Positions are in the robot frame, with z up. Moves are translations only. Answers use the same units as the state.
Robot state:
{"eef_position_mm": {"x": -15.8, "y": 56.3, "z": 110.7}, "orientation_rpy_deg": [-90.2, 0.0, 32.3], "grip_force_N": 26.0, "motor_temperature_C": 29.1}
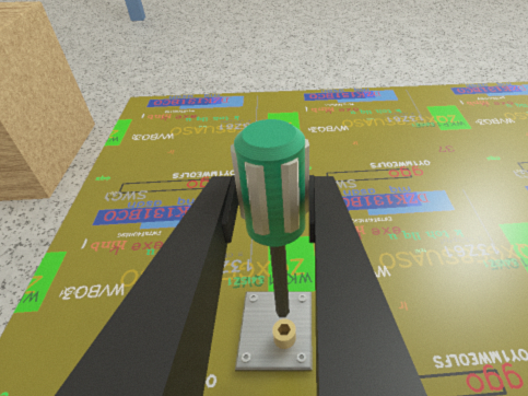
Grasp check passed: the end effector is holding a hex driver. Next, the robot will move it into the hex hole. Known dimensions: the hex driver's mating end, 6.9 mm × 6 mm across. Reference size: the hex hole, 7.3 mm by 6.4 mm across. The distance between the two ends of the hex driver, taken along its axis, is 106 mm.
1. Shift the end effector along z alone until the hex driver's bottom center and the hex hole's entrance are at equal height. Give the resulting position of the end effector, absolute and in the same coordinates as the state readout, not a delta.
{"x": -15.8, "y": 56.3, "z": 93.6}
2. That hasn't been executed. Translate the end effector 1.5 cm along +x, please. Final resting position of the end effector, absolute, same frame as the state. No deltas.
{"x": -0.8, "y": 56.3, "z": 110.7}
